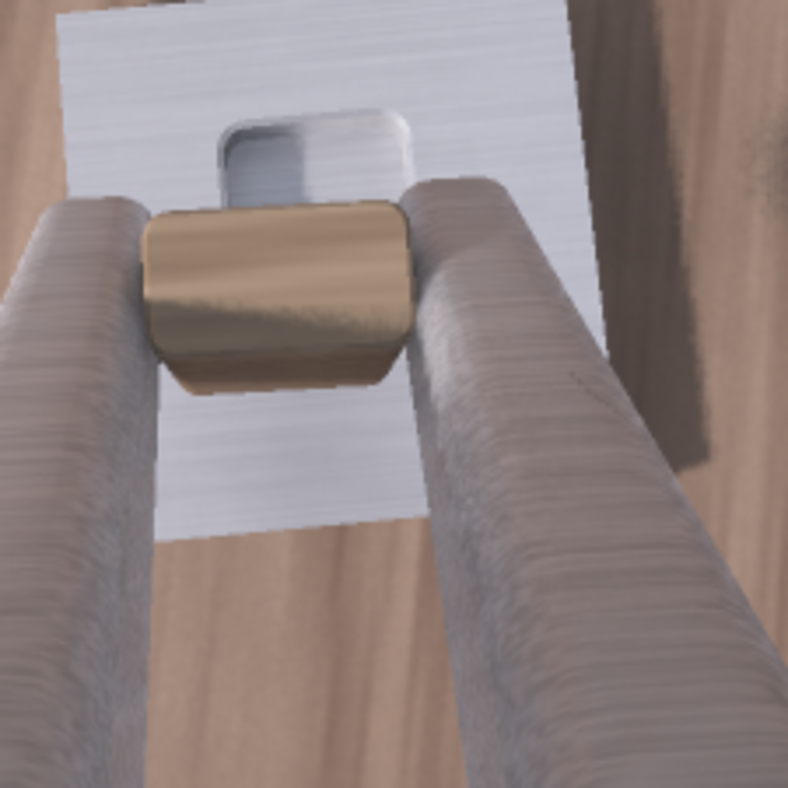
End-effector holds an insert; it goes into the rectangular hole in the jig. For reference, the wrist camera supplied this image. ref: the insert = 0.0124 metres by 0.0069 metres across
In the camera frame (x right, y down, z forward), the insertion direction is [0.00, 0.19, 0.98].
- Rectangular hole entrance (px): (316, 172)
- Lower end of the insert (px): (281, 331)
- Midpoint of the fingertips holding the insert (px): (277, 252)
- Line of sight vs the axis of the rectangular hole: 9°
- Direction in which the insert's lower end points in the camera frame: [-0.02, 0.20, 0.98]
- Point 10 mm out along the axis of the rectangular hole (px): (315, 149)
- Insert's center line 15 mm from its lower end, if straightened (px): (274, 306)
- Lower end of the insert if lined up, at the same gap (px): (311, 87)
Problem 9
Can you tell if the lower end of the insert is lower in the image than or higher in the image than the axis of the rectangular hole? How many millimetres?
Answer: 14 mm lower
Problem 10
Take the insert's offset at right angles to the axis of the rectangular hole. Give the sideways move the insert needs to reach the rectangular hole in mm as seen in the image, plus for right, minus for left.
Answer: +2 mm
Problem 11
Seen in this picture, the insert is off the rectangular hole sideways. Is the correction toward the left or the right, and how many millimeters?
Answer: Toward the right, 2 mm
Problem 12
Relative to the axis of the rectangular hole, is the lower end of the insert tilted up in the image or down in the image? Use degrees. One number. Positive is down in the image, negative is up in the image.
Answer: 0
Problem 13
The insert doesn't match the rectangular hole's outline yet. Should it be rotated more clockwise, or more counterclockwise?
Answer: It should be rotated more counterclockwise.
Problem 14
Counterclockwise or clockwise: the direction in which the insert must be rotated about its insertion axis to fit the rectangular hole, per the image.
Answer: counterclockwise
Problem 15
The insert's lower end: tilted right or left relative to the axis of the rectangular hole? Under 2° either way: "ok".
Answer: ok
